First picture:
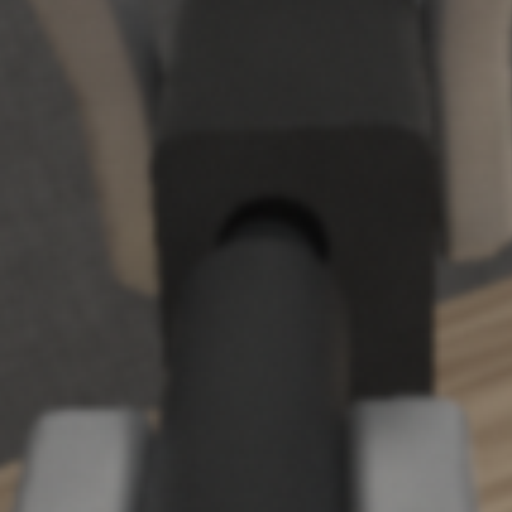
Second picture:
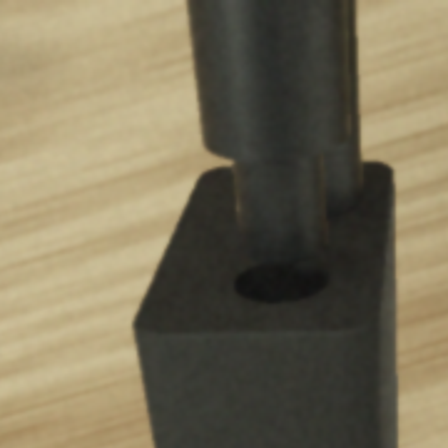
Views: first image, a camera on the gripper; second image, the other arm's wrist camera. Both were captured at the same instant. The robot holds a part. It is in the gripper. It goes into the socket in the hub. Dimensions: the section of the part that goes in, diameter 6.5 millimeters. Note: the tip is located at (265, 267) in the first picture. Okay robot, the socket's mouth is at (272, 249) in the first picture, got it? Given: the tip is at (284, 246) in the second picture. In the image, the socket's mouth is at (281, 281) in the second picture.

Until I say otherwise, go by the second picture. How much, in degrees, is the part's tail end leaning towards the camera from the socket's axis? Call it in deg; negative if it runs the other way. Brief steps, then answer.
Tip at (284, 246)
10 mm back along its center line: (274, 106)
If it were straight, that would be at (273, 106)
The difference has a component of 0.4 px closer to the camera
At about 4.67 px/mm, that's 0.4 / 4.67 = 0.1 mm
Its tail end leans asin(0.1 / 10) = 1° that way, so its tip points farther from the camera
So: 1
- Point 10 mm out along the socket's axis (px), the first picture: (269, 314)
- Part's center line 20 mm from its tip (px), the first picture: (254, 408)
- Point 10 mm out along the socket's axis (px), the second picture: (270, 146)
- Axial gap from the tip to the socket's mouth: 2.7 mm
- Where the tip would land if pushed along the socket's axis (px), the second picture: (287, 280)
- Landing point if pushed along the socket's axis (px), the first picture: (266, 250)
